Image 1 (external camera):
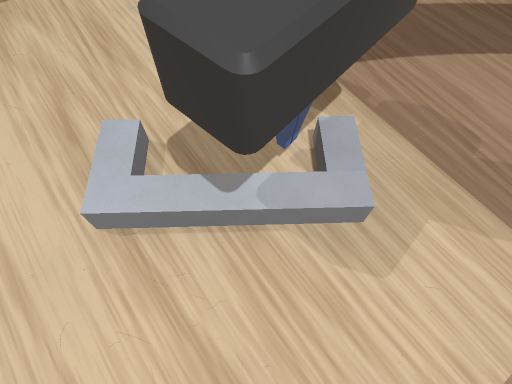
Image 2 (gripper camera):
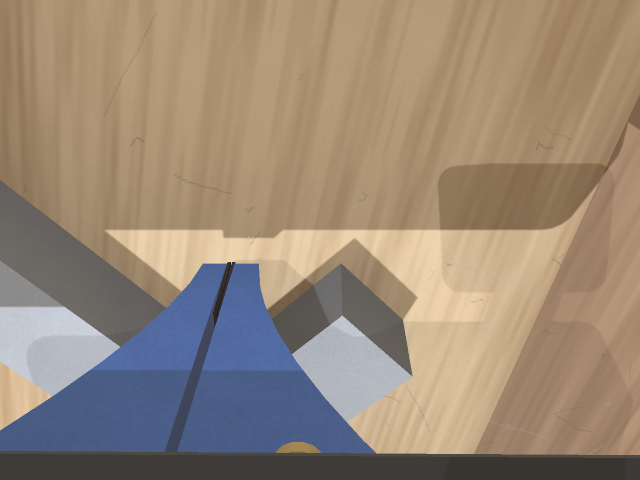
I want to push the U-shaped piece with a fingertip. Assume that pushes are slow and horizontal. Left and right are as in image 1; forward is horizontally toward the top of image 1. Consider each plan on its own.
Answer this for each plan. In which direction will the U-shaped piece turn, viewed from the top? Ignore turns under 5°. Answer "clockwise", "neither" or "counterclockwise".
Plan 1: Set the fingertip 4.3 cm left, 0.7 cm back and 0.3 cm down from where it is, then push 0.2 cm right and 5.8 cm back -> counterclockwise
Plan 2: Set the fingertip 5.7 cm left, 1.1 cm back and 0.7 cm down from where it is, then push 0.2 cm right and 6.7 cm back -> counterclockwise
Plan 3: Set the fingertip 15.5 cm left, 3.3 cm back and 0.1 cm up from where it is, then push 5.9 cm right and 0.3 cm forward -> neither
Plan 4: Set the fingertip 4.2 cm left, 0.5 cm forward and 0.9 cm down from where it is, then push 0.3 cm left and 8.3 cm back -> counterclockwise
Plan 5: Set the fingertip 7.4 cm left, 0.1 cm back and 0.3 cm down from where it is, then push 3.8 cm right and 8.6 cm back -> counterclockwise
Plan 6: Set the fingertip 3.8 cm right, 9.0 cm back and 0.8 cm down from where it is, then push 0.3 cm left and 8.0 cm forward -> counterclockwise
